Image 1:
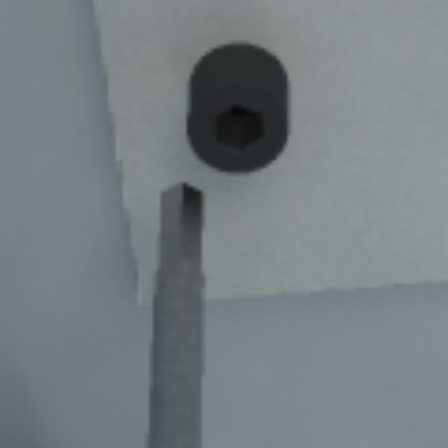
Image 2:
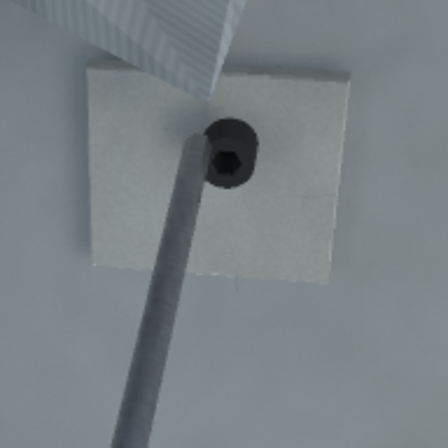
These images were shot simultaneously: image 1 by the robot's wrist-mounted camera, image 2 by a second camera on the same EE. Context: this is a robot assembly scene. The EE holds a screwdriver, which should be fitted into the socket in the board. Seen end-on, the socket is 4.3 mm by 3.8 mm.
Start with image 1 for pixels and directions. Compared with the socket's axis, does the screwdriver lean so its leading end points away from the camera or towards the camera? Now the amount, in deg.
0°
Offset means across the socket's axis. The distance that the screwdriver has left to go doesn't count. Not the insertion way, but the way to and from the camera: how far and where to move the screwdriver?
4 mm closer to the camera
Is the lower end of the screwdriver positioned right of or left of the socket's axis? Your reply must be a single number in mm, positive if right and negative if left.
-4
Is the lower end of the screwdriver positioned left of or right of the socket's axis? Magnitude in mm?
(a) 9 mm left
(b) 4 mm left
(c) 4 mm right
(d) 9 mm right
b
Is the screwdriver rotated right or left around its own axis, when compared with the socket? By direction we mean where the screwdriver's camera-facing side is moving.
right
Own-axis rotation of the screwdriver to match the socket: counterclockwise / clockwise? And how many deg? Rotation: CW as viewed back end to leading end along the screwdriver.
counterclockwise, 8°
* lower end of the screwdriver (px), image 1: (182,200)
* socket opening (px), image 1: (238,130)
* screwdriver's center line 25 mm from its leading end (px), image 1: (175,403)
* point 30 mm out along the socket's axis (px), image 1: (234,372)
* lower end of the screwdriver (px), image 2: (198,143)
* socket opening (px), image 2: (226,163)
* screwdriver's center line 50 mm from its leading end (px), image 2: (148,361)
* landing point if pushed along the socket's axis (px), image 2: (201,131)
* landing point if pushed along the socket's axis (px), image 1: (183,174)
